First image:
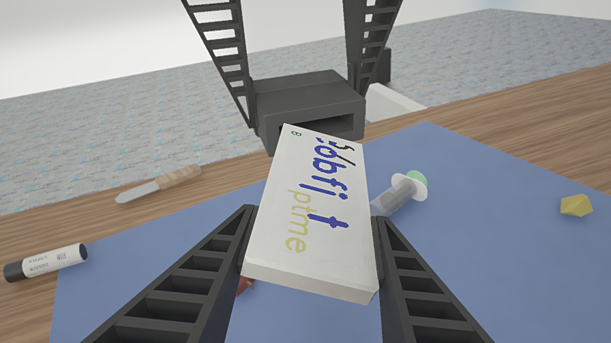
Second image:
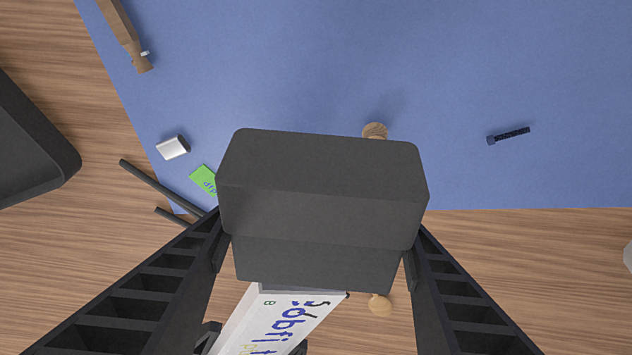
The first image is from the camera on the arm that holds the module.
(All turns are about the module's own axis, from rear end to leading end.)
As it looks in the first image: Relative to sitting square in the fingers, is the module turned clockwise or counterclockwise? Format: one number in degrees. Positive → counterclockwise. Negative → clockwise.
-12.2
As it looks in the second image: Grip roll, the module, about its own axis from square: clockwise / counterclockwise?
counterclockwise
